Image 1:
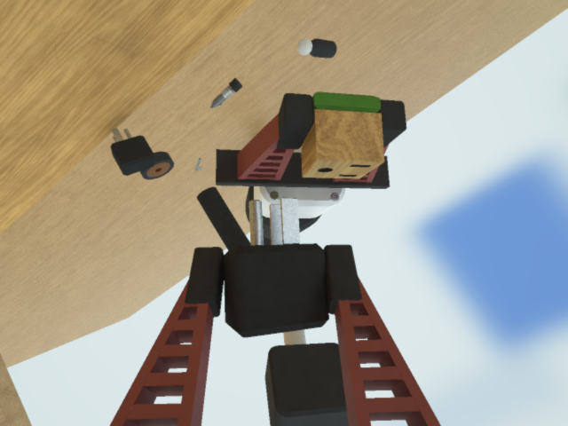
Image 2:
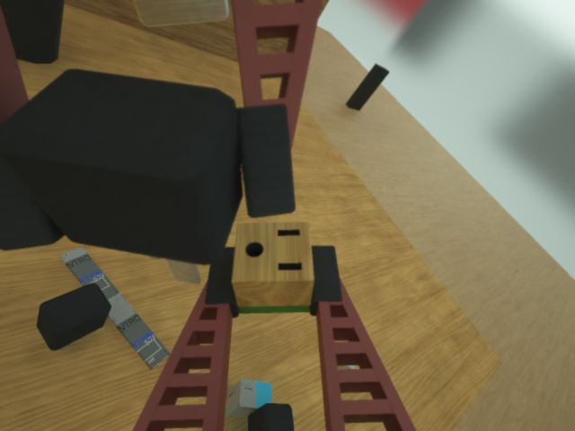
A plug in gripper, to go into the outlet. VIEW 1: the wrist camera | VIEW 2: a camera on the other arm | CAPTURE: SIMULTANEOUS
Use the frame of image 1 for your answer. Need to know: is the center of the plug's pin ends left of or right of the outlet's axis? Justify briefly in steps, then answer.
Tip at (270,200), outlet at (340,170)
Gap along the axis ≈ 10.2 mm
Pushed straight in, it lands at (269,175)
Its miss has a component of 70.7 px left
Scale that way ≈ 2.64 px/mm
Offset = 70.7 / 2.64 = 26.8 mm
=> left
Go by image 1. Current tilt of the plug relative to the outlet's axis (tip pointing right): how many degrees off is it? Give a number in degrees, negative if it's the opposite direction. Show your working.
Tip at (270,200)
30 mm back along its center line: (274,281)
If it were straight, that would be at (271,281)
The difference has a component of 2.8 px right
At about 2.71 px/mm, that's 2.8 / 2.71 = 1.0 mm
Its back end leans asin(1.0 / 30) = 2° that way, so its tip points left
=> -2
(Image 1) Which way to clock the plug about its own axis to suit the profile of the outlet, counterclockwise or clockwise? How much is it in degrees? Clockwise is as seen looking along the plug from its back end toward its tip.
counterclockwise, 11°
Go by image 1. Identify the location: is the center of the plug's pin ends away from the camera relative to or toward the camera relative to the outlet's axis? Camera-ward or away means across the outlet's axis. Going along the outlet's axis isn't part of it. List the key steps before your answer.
Image 1: tip at (270,200), outlet at (340,170)
Image 2: tip at (178,256), outlet at (273,249)
Let g be the gap along the axis, d the offset away from image 1's camera, and s the offset to the right in image 1
s ≈ -26.8 mm
In image 1 it looks 9.6 mm out along the axis: 0.96 g + 0.27 d + 0.03 s = 9.6
In image 2 it looks -0.9 mm out along the axis: 0.55 g - 0.82 d + 0.17 s = -0.9
Solving: g = 10.2 mm, d = 2.4 mm
=> away
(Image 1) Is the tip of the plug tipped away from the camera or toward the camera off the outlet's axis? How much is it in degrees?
toward, 1°
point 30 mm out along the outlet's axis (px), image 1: (344,251)
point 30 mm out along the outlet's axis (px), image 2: (270,181)
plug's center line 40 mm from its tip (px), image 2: (131,137)
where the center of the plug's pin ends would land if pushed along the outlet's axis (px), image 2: (187,274)
